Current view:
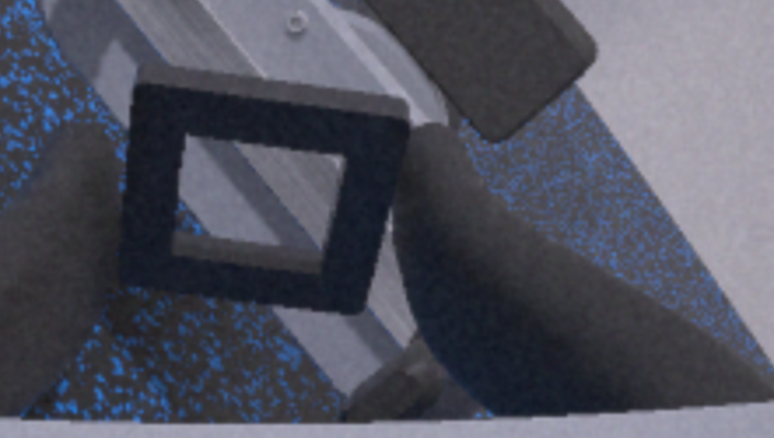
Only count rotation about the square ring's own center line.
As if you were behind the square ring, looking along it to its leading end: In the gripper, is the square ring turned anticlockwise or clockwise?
Clockwise

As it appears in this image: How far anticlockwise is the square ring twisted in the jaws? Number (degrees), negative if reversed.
-7.2

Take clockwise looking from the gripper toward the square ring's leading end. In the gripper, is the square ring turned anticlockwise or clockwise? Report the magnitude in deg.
Clockwise, 7.2°

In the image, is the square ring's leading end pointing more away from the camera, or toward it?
Away

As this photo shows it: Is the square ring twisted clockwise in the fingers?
Yes
